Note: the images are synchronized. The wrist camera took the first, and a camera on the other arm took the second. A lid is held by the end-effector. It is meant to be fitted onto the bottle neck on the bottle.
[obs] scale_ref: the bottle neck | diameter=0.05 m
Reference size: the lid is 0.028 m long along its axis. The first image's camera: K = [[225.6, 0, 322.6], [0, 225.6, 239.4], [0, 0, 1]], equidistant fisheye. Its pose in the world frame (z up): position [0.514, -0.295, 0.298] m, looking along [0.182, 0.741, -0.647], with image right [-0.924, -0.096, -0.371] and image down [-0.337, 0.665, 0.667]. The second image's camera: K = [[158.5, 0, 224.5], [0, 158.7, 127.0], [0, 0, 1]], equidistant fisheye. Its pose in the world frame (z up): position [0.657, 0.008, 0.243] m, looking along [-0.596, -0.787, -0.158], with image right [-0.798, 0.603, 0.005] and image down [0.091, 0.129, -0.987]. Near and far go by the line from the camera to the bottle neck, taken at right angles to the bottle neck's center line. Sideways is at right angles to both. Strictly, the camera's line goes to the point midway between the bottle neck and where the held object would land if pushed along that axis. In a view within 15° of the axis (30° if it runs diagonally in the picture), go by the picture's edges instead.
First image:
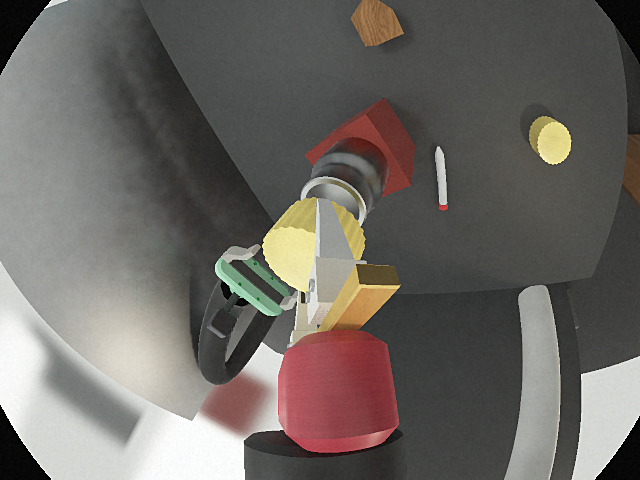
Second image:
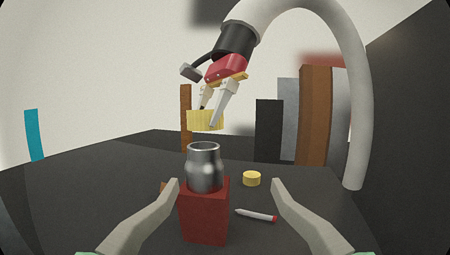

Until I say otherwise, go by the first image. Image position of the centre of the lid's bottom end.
[323, 234]
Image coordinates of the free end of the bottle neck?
[331, 208]
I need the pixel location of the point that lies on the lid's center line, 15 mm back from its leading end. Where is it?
[313, 250]
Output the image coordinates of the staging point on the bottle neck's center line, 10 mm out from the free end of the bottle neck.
[326, 217]
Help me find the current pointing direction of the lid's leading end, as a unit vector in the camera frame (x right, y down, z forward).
[0.36, -0.63, 0.69]
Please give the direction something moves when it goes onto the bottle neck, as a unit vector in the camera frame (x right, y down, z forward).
[0.37, -0.67, 0.65]
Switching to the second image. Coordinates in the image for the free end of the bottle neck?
[203, 145]
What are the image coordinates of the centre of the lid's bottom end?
[205, 128]
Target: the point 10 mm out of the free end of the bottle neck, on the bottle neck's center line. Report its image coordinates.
[203, 138]
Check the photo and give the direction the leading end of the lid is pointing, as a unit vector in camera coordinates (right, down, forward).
[0.02, 0.99, 0.11]
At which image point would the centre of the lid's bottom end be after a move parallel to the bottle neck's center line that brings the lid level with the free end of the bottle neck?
[205, 145]
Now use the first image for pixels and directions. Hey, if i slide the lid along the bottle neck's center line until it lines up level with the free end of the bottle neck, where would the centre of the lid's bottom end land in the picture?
[336, 211]
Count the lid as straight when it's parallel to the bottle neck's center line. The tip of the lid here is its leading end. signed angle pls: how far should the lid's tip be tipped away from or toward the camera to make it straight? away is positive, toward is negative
-3°
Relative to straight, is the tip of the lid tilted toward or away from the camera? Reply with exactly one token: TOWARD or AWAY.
AWAY
